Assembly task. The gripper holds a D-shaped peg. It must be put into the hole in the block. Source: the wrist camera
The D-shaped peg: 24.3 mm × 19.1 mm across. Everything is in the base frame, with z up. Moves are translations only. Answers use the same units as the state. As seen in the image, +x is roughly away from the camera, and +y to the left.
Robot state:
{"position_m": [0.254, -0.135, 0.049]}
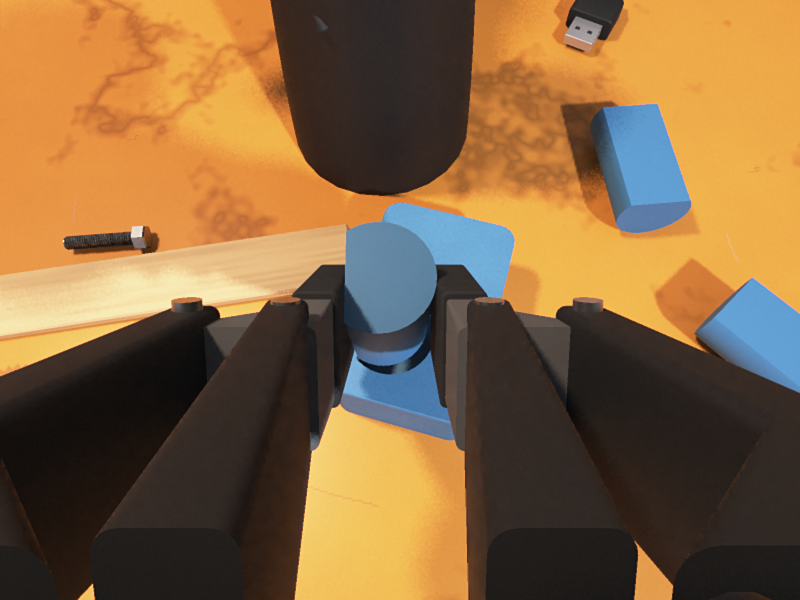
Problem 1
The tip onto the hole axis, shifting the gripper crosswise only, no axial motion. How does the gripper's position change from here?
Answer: [0.000, -0.002, 0.000]
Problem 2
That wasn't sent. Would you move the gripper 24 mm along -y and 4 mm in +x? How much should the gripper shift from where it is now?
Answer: [0.004, -0.024, 0.000]
